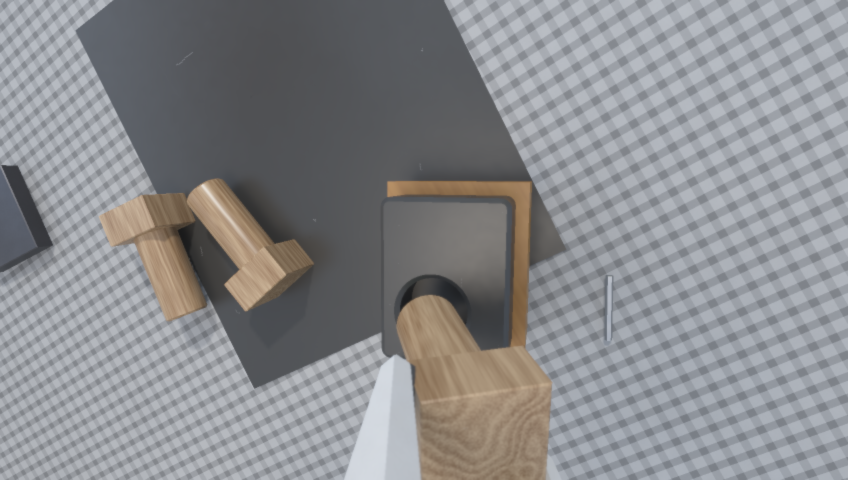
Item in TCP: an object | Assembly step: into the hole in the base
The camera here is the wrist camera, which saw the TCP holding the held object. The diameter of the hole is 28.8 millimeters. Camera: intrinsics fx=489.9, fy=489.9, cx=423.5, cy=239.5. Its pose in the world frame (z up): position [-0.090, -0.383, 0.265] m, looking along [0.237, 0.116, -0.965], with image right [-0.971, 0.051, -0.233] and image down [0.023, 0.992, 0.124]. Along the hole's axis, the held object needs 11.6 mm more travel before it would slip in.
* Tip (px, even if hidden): (426, 322)
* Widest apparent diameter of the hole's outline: 70 px
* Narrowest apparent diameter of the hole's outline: 65 px
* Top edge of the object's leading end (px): (427, 296)
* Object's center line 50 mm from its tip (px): (462, 398)
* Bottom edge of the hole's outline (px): (432, 347)
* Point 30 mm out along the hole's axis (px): (413, 336)
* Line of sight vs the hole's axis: 20°
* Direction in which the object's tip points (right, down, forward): [-0.21, -0.29, 0.94]
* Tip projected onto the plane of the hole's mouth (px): (433, 314)
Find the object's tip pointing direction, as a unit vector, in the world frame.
[0.41, -0.19, -0.89]
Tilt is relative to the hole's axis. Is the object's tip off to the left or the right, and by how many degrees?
The left, 25°
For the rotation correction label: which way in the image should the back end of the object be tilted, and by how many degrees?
Left, 25°
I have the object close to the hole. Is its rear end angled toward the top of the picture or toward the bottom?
Bottom
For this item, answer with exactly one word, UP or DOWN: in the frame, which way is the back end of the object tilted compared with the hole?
DOWN
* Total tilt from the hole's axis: 27°
